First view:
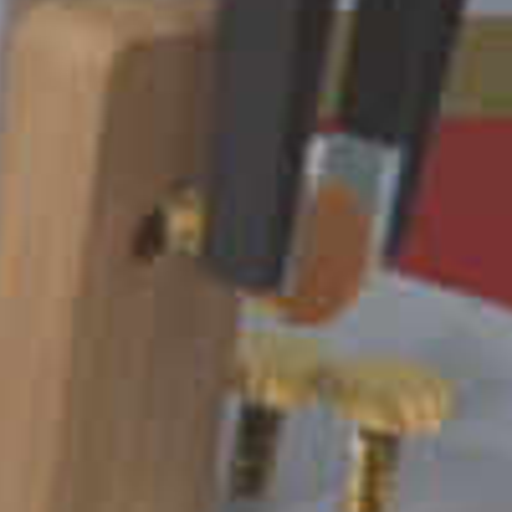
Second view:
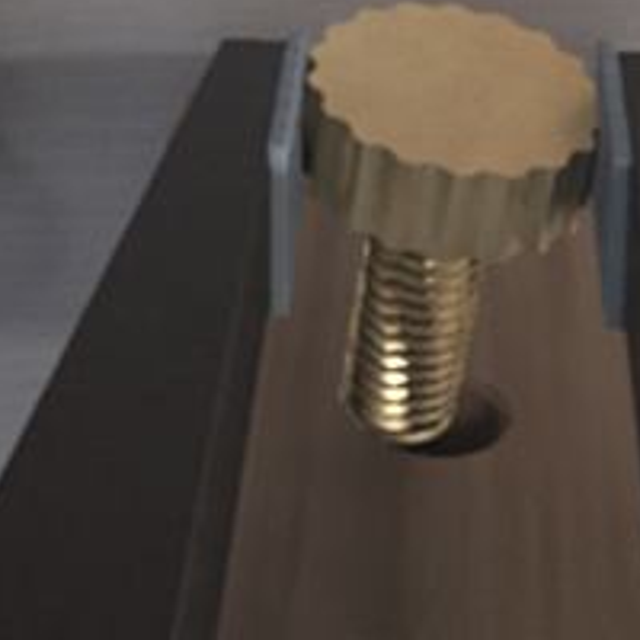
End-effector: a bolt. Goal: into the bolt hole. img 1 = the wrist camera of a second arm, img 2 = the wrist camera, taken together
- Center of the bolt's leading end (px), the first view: (186, 220)
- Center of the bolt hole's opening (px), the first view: (155, 238)
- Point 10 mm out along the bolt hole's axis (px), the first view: (209, 259)
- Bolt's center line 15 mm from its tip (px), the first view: (260, 241)
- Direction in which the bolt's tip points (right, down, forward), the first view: [-0.57, -0.28, 0.77]
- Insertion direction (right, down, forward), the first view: [-0.68, -0.36, 0.64]
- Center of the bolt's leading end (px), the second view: (395, 404)
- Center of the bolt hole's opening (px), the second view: (439, 413)
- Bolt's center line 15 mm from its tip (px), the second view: (429, 227)
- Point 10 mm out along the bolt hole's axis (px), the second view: (442, 287)
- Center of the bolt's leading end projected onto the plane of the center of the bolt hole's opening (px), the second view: (395, 437)
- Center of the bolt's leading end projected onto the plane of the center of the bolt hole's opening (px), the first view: (172, 215)
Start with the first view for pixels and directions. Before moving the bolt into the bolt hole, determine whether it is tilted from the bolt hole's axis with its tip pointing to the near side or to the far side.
Far side
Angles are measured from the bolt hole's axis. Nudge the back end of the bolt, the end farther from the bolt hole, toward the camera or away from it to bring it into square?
Away from it
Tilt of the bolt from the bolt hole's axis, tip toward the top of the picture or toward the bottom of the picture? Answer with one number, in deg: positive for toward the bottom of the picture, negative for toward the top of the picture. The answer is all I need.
3.5
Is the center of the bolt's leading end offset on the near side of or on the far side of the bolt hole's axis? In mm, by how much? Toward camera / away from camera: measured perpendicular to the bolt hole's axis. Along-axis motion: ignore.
1.7 mm to the far side
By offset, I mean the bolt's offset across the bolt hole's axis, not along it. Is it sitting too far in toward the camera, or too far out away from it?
Too far out away from it
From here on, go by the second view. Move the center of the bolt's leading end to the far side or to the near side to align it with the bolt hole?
Far side
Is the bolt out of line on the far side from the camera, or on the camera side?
On the camera side, 3.0 mm.
